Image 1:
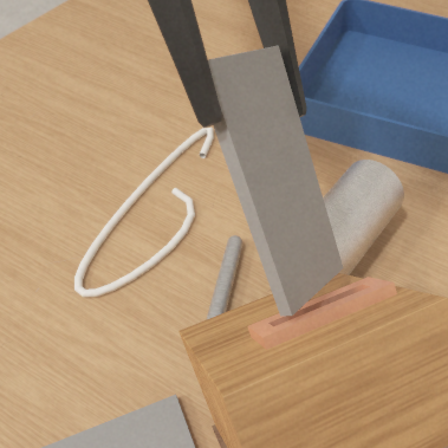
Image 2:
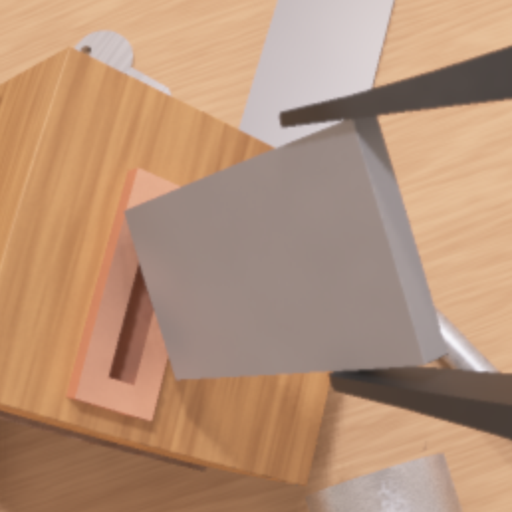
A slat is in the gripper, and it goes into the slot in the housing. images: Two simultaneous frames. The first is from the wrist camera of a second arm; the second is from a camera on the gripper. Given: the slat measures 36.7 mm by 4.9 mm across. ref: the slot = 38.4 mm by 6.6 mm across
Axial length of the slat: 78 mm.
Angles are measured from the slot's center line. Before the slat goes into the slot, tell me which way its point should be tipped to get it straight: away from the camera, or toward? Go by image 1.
Toward

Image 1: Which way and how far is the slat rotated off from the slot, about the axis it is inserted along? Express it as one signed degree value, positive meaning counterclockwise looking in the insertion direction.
+34°
